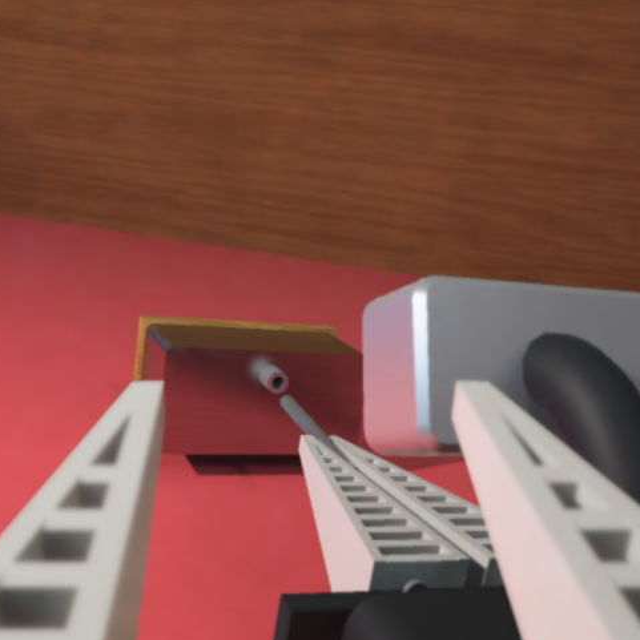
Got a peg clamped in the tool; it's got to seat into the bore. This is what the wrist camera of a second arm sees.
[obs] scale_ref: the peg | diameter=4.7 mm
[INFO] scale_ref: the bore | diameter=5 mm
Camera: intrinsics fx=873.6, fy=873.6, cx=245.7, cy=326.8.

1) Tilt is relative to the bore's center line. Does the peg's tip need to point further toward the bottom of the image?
Yes
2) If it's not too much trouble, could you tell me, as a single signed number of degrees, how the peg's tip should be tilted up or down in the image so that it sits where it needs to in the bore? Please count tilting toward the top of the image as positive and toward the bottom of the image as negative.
-2.7°
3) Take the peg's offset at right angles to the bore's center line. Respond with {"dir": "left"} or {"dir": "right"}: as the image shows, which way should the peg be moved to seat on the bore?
{"dir": "right"}
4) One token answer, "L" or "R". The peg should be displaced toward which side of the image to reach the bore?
R
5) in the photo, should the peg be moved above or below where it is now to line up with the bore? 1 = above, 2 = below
2
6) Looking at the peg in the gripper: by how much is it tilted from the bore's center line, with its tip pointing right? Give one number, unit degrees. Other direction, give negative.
+1.8
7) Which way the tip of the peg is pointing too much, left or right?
It points too much to the right.
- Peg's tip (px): (286, 401)
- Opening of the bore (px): (278, 382)
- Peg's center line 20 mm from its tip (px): (306, 423)
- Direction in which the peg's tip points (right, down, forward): [-0.27, -0.28, 0.92]
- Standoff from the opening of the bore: 29.1 mm
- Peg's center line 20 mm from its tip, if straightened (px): (308, 420)
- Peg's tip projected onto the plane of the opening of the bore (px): (259, 377)
